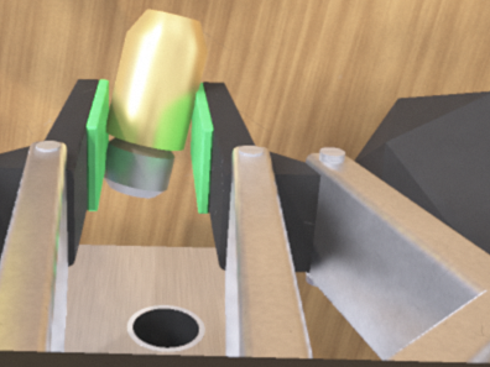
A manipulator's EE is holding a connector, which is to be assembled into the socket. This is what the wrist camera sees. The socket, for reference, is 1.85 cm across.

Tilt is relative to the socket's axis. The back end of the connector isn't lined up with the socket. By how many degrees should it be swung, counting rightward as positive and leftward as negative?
-12.0°

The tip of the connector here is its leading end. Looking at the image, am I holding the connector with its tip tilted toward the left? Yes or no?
Yes

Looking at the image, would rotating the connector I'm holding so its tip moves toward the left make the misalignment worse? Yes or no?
Yes

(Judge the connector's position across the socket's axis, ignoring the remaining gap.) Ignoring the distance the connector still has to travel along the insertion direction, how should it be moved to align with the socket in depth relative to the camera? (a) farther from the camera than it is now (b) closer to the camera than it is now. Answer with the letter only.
b

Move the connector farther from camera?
No

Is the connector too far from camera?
Yes

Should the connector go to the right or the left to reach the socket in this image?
The right

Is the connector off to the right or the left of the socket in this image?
The left

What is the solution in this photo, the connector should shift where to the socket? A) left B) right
B

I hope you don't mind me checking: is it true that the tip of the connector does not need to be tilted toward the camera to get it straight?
Yes
